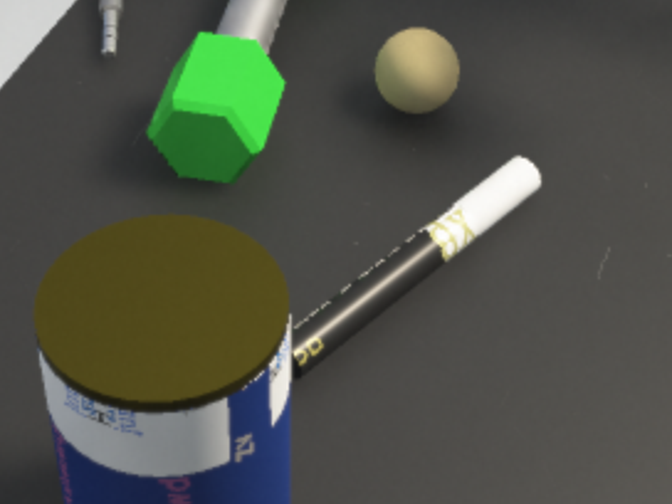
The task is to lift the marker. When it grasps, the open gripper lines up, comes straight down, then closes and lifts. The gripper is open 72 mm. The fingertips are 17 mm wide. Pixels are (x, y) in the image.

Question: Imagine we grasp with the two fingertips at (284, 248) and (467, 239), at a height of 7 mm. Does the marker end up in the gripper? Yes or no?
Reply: No
